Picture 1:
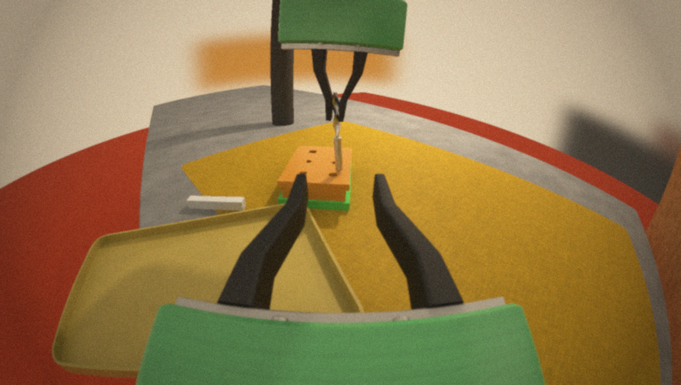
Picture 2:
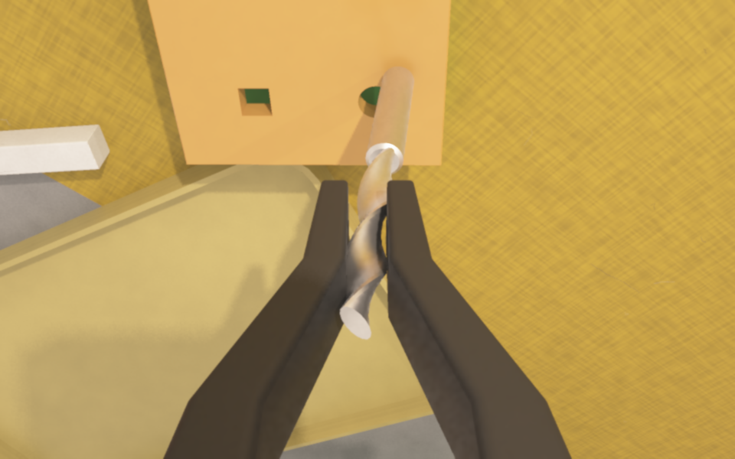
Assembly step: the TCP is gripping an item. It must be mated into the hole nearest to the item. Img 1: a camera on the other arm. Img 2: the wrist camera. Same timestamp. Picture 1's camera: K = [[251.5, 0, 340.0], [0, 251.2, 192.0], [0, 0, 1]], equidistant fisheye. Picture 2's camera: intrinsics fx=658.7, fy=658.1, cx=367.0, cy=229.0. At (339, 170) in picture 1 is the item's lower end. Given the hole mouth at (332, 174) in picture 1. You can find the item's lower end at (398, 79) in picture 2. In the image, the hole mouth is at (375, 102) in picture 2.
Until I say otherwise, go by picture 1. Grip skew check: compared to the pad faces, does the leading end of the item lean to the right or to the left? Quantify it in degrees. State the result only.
right, 7 degrees

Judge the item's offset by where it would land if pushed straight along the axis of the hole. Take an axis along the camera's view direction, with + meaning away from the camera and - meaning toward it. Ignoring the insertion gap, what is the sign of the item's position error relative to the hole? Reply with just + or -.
+

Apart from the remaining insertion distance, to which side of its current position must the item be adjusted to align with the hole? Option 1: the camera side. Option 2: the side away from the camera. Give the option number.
1

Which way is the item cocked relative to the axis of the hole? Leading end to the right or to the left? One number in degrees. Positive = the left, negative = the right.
-4

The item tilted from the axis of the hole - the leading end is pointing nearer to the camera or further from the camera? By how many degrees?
nearer, 1 degree

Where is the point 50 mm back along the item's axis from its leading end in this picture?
(336, 127)

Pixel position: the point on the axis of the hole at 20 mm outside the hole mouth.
(333, 158)

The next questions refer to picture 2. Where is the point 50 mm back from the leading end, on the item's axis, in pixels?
(379, 190)

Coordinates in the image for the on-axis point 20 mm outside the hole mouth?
(373, 141)

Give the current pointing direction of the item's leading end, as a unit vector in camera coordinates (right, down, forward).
[0.12, -0.64, 0.76]

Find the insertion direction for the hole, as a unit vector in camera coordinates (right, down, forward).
[0.04, -0.64, 0.77]

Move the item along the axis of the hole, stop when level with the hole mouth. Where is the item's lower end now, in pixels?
(398, 75)

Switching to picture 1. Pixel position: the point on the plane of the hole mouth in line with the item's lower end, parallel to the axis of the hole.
(339, 172)
